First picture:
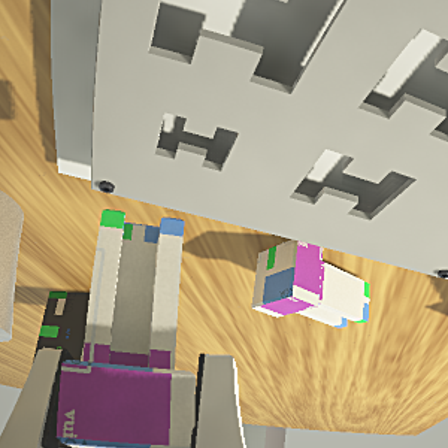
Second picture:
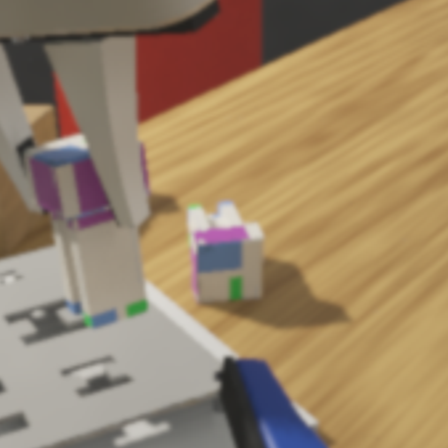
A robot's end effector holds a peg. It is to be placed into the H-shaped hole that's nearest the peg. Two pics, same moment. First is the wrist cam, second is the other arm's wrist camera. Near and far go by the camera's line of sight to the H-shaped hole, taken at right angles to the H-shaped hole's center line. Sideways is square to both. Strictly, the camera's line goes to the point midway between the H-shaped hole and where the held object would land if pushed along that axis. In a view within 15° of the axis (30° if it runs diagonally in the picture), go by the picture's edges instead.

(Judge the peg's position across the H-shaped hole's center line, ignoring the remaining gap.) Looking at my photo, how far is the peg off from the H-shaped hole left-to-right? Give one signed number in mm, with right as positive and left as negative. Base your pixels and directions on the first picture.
-7.8 mm
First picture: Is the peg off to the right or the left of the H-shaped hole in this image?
The left
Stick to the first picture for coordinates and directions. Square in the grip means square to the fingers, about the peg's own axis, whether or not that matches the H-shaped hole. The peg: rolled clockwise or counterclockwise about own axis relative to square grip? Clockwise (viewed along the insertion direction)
Clockwise
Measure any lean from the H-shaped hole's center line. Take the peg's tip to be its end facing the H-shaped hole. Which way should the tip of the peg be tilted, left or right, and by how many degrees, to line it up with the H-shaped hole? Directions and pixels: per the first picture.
Right, 6 degrees
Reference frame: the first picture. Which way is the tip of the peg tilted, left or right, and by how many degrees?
Left, 6 degrees
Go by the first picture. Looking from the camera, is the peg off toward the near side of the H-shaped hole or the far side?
Far side
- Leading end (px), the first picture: (140, 230)
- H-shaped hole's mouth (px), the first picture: (194, 143)
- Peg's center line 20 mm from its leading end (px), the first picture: (132, 310)
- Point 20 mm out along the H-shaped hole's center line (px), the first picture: (178, 210)
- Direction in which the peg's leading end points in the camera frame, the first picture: [-0.03, -0.92, 0.39]
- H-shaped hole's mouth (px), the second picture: (96, 375)
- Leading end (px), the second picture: (108, 312)
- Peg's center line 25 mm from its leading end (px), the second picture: (95, 234)
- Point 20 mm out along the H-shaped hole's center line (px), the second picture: (90, 322)
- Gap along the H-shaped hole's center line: 26.0 mm
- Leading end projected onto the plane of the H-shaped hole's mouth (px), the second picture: (114, 383)
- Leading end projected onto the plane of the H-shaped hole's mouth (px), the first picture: (164, 143)
